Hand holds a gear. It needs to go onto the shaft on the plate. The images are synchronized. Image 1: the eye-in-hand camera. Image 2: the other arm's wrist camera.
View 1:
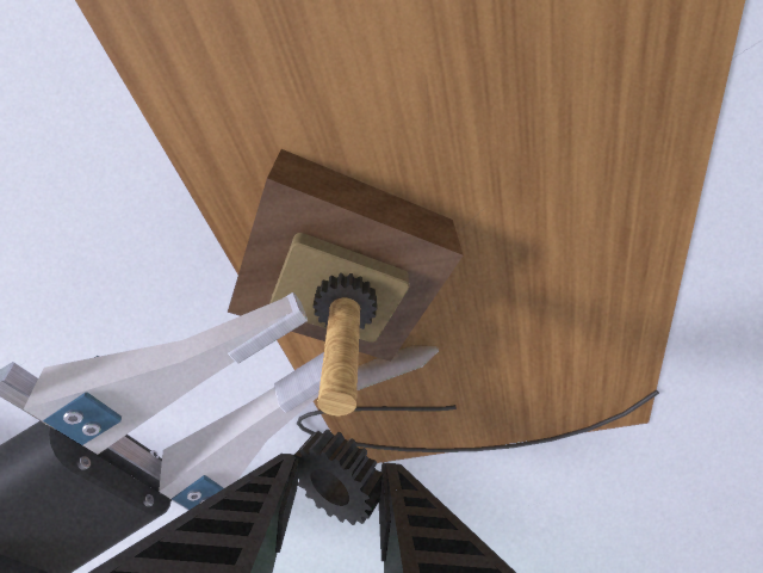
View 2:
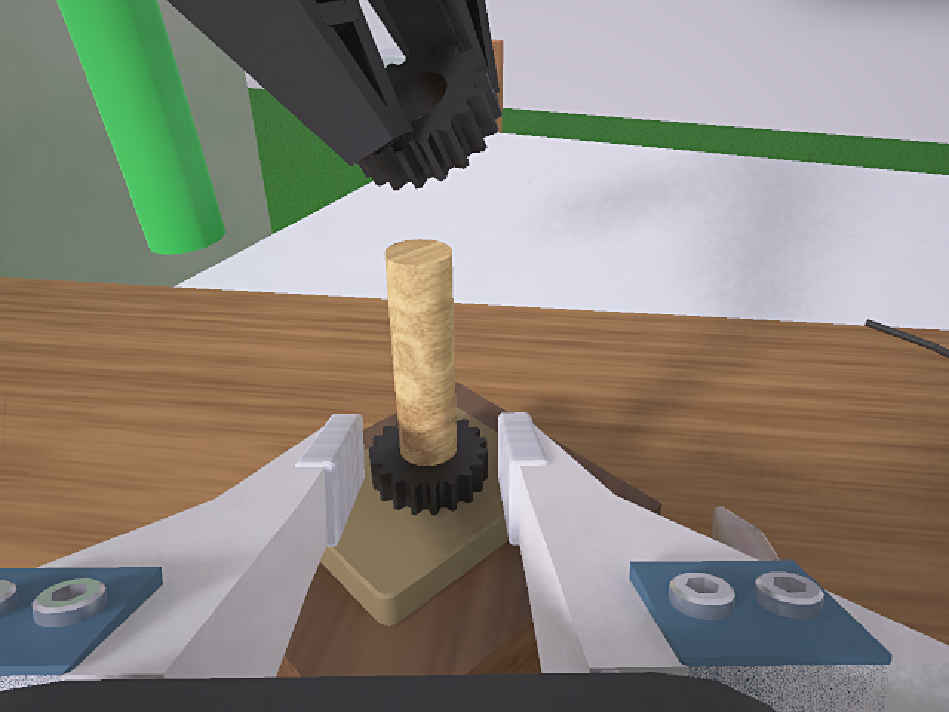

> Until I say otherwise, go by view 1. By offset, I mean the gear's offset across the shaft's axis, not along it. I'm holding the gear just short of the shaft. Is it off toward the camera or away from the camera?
It's off away from the camera.
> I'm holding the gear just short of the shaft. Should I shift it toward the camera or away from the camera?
I should shift it toward the camera.
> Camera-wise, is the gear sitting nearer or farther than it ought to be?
farther
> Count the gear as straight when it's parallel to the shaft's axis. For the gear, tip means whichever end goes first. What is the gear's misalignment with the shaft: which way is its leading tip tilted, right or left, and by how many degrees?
Right, 30 degrees
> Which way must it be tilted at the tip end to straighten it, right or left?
left
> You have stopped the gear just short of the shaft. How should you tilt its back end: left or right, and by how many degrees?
Right, 30°
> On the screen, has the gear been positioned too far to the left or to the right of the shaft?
It has been positioned too far to the right.
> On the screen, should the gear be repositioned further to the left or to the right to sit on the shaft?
It should be repositioned further to the left.
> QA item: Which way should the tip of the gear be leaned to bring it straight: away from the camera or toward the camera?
The tip should be leaned 8° toward the camera.
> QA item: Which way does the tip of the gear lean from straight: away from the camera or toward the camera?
The tip leans 8° away from the camera.
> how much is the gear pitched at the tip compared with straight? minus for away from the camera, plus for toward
-8°
